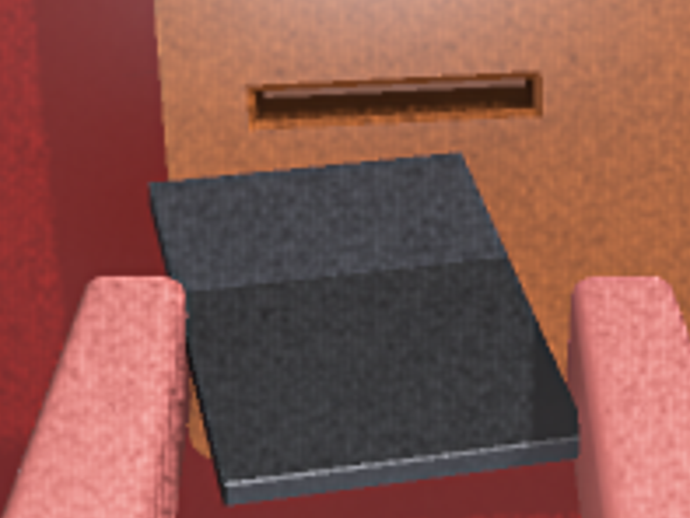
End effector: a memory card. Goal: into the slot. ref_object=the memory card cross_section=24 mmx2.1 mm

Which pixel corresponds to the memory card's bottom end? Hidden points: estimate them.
(306, 176)
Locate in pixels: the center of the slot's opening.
(394, 101)
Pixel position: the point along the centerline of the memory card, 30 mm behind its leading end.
(402, 450)
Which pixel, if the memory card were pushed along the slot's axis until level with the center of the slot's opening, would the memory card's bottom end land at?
(316, 115)
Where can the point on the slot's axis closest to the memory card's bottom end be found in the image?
(397, 160)
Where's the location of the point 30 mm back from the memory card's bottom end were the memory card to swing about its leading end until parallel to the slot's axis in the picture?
(289, 280)
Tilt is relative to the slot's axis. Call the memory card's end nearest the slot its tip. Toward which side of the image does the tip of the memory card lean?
Left
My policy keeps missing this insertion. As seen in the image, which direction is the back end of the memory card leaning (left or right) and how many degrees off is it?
Right, 13 degrees
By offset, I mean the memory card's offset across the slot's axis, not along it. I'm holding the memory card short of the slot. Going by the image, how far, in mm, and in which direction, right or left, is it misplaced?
6.9 mm, left
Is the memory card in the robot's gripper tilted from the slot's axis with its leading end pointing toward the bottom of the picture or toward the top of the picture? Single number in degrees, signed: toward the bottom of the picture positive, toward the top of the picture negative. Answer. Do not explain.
-24
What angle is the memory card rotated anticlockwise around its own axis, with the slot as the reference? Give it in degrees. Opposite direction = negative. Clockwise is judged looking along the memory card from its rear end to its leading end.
-3
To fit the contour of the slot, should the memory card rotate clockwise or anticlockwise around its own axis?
Anticlockwise
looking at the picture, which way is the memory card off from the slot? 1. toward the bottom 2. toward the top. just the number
1
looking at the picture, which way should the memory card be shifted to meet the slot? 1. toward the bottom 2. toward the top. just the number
2
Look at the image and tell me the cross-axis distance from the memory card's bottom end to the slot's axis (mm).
7.0 mm
